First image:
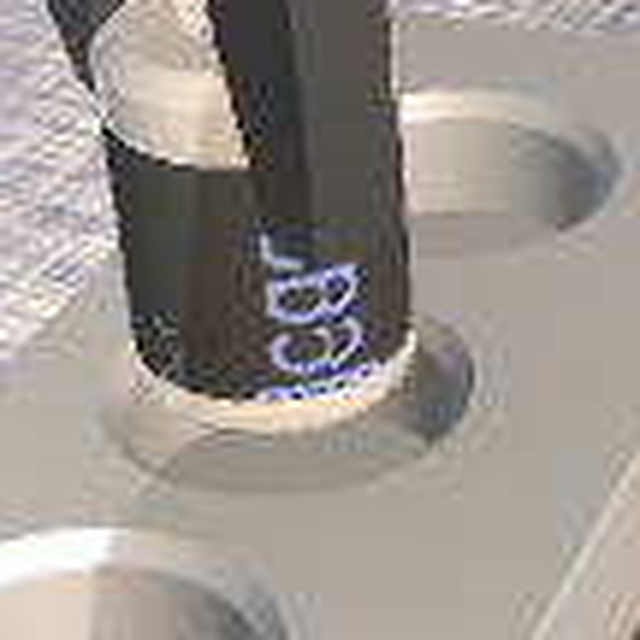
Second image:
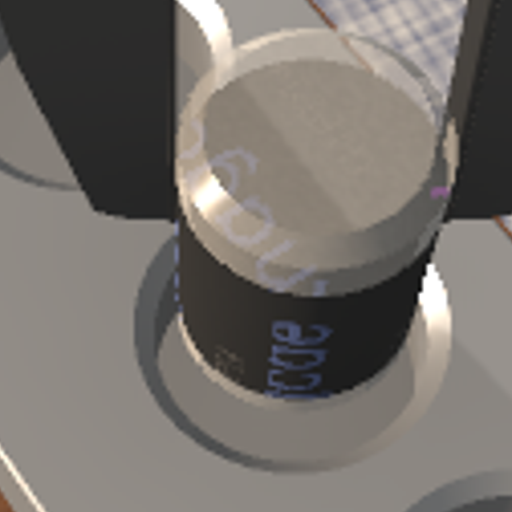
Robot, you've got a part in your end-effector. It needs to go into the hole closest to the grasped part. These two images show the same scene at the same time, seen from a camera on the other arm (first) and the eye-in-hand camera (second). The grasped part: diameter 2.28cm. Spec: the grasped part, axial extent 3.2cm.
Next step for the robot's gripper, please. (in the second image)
It's lined up and straight, so slide it straight in.
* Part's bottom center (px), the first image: (278,370)
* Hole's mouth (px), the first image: (286,383)
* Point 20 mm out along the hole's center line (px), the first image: (265,174)
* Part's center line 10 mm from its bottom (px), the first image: (267,268)
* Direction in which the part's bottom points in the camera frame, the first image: [0.04, 0.76, 0.65]
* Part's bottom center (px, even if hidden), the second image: (293,313)
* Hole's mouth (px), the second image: (292,325)
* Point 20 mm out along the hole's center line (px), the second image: (306,224)
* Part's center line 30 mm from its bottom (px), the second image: (317,146)
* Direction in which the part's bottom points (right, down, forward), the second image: [0.00, 0.35, 0.94]
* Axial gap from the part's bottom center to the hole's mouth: 1.6 mm
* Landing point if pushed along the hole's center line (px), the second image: (292,320)
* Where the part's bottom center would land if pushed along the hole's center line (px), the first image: (280,385)
